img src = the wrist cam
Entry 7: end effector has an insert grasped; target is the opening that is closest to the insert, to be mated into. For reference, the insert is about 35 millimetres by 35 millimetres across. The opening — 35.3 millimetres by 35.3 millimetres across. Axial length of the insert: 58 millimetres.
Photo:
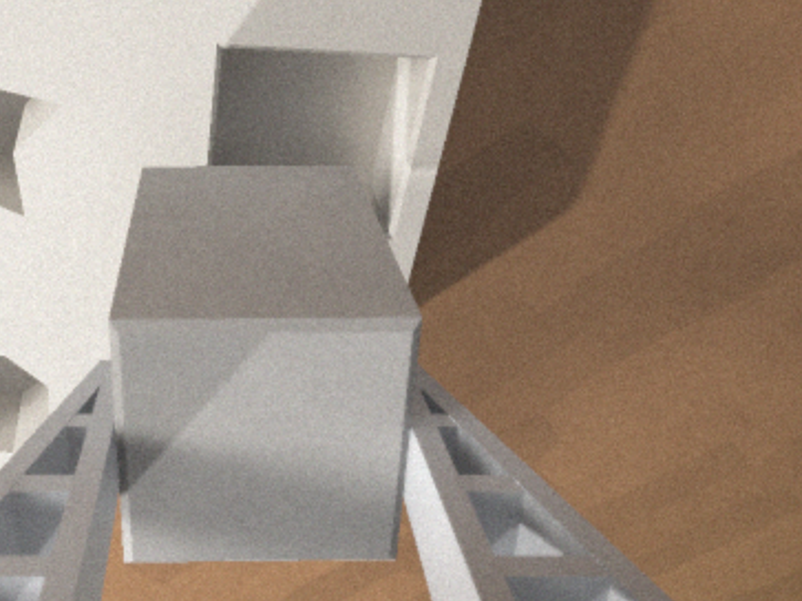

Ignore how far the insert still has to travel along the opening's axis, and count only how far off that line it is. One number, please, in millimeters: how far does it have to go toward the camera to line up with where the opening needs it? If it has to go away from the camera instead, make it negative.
+10.9 mm

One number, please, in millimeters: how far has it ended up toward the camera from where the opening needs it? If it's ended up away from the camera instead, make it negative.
-10.9 mm

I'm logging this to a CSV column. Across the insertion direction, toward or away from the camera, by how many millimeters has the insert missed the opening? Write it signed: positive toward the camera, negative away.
-10.9

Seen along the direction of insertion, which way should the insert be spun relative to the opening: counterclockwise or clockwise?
It should be spun clockwise.

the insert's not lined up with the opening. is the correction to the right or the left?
to the right

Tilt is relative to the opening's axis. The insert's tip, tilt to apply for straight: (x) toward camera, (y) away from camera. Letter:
x

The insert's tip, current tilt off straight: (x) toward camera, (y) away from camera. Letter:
y

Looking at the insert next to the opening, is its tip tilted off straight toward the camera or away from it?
Its tip is tilted off away from the camera.
